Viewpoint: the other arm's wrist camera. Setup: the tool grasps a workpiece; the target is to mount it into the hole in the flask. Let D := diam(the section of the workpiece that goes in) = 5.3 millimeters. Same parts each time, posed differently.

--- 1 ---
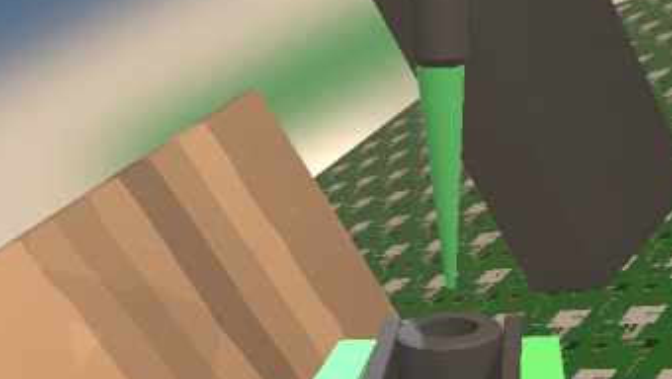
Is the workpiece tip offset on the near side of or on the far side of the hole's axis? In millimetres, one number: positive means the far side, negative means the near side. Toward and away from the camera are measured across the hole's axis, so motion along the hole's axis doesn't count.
+5.0
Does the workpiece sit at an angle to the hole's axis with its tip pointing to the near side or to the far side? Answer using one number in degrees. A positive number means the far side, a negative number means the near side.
0
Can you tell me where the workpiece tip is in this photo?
[451, 287]
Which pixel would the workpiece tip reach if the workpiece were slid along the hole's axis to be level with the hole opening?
[452, 313]

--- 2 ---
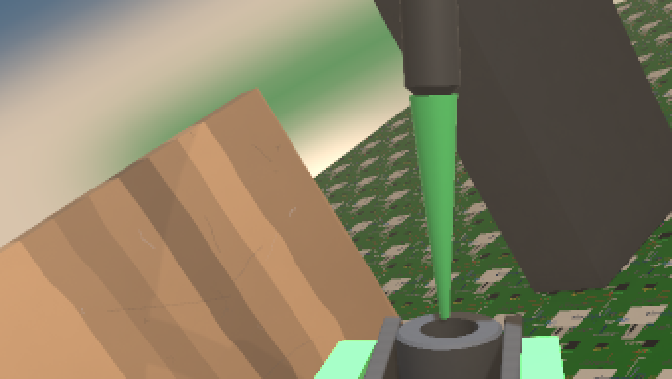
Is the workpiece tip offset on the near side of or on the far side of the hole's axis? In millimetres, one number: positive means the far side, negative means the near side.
+3.0
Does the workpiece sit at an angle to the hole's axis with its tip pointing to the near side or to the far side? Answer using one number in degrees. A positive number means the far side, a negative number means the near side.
-5
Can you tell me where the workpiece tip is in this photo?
[444, 317]
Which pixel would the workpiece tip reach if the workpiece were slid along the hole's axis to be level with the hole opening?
[444, 319]

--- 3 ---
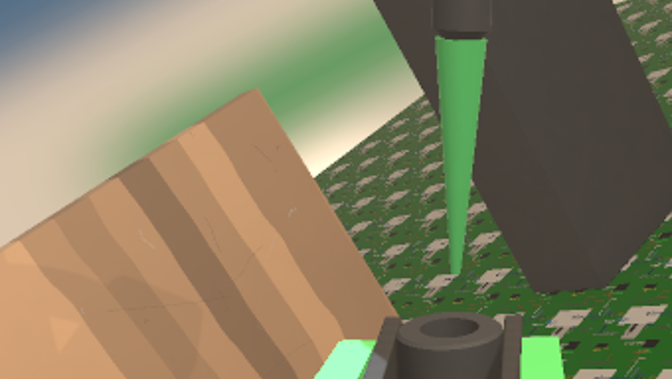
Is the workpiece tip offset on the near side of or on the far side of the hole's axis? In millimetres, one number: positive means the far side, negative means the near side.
-0.7
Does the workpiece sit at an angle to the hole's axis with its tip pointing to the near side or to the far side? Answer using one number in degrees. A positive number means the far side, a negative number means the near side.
+2
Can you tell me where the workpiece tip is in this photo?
[455, 273]
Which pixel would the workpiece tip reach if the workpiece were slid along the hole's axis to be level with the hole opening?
[458, 329]

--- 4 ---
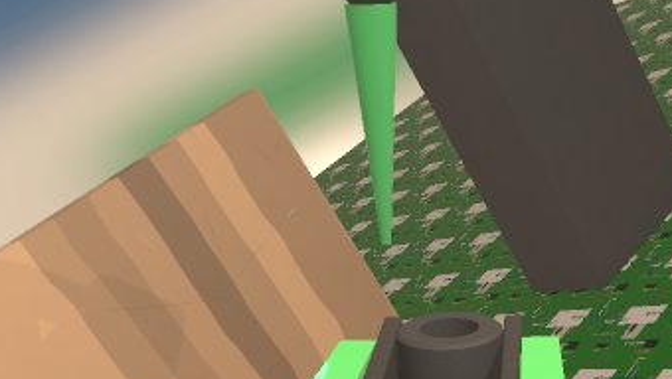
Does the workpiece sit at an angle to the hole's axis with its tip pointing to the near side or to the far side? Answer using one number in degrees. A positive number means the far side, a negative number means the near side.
0
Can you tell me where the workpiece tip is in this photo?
[386, 243]
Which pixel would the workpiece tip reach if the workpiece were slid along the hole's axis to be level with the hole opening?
[392, 331]

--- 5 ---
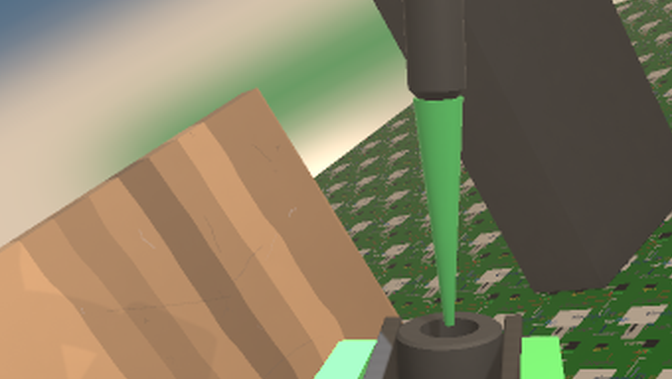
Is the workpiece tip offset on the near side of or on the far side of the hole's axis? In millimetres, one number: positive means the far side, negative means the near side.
0.0
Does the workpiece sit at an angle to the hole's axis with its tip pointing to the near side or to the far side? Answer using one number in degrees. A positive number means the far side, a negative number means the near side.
0
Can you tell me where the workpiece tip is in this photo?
[449, 324]
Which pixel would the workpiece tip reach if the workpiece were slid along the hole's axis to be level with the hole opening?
[449, 327]

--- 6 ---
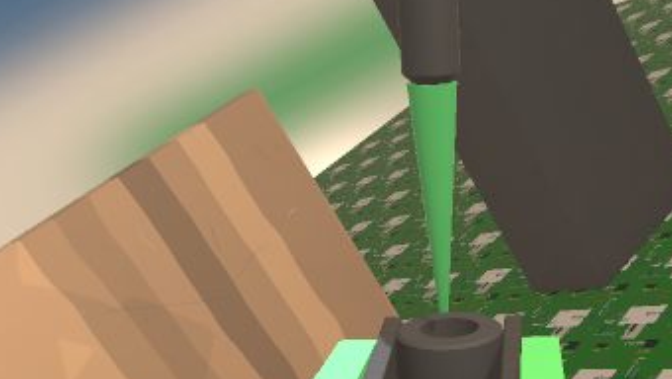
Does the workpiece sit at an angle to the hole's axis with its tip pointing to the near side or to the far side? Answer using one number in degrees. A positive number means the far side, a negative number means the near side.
0
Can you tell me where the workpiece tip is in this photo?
[443, 311]
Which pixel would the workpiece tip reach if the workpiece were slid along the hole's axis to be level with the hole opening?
[444, 327]

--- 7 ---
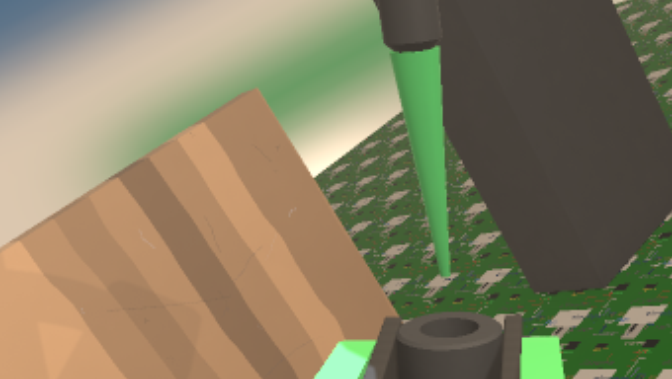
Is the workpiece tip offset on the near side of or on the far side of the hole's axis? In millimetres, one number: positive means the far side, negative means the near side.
+2.2
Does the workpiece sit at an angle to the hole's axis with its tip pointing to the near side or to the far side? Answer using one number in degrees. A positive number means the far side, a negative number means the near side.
+2
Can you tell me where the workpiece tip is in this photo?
[445, 276]
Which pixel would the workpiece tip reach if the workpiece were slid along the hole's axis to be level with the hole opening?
[447, 321]

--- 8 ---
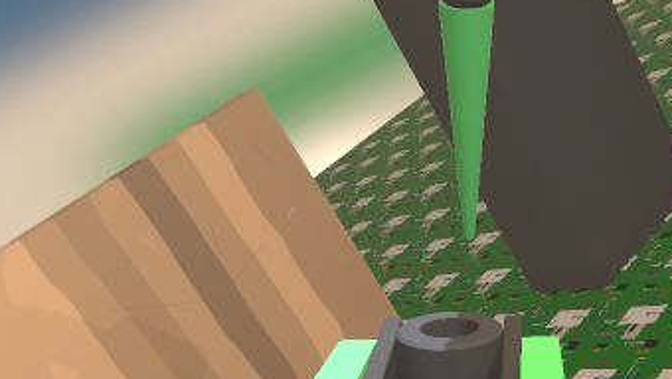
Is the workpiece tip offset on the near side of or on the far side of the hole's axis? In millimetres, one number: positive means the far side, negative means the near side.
-2.6
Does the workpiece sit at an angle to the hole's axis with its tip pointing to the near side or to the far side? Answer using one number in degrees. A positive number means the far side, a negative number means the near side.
+14
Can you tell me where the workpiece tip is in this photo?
[469, 236]
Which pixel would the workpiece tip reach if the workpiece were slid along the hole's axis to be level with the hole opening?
[473, 334]
